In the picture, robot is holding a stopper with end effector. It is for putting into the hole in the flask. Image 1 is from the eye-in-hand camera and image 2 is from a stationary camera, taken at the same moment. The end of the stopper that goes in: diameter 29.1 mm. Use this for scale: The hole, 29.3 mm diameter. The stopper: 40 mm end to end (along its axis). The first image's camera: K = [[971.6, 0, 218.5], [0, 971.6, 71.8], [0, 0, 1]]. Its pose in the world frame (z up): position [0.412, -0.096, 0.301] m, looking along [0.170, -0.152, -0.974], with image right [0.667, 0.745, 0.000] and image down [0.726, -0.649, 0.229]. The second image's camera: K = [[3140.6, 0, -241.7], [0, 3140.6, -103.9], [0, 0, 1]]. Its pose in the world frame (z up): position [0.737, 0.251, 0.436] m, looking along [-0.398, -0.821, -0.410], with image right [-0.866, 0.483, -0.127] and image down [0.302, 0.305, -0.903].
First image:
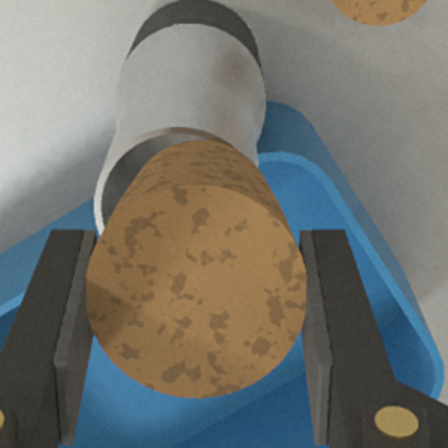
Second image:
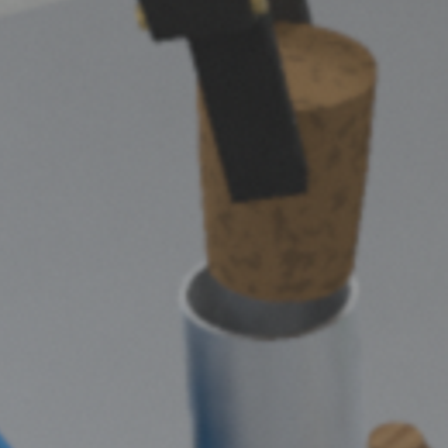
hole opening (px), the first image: [178, 208]
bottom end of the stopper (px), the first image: [200, 210]
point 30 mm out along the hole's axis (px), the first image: [171, 277]
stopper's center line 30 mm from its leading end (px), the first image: [197, 269]
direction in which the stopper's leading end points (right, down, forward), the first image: [-0.01, -0.15, 0.99]
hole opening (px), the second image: [268, 291]
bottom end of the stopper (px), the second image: [280, 262]
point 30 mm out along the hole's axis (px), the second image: [257, 145]
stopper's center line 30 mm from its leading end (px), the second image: [284, 114]
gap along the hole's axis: 9 mm
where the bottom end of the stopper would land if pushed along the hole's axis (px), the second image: [283, 304]
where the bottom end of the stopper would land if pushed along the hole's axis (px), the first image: [201, 193]
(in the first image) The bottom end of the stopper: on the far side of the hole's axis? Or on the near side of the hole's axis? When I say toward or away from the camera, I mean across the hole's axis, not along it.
near side
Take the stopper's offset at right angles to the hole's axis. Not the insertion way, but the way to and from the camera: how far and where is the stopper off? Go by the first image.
3 mm too close to the camera
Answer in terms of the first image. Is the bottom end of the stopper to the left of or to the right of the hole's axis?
right
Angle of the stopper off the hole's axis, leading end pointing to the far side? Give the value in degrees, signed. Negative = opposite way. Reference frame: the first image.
4.9
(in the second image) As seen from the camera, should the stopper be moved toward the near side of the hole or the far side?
far
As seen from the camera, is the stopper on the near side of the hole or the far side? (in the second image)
near
